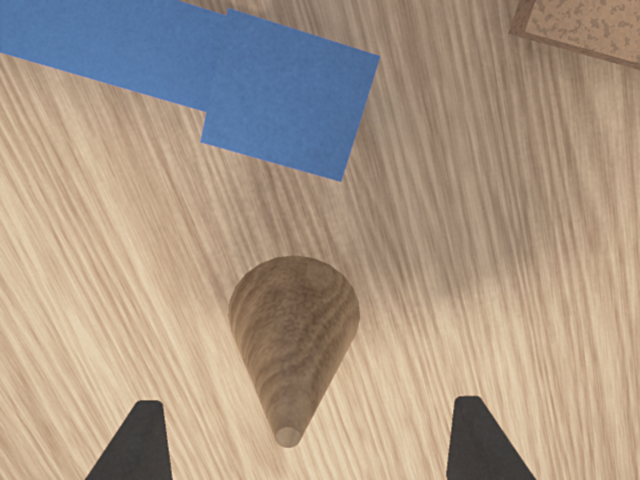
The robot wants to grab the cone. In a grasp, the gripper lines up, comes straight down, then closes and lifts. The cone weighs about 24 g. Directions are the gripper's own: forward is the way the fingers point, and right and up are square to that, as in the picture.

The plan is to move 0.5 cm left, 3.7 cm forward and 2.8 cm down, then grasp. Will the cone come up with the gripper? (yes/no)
no

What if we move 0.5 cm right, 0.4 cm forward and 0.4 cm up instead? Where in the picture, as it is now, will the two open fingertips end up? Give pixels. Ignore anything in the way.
(194, 415) and (468, 411)

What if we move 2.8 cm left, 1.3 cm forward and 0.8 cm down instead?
(74, 434) and (324, 431)

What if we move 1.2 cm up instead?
(162, 397) and (455, 393)

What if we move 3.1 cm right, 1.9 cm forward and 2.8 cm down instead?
(307, 472) and (531, 468)

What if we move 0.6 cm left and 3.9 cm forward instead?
(182, 347) and (393, 345)

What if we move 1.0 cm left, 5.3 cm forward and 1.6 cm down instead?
(184, 367) and (373, 365)
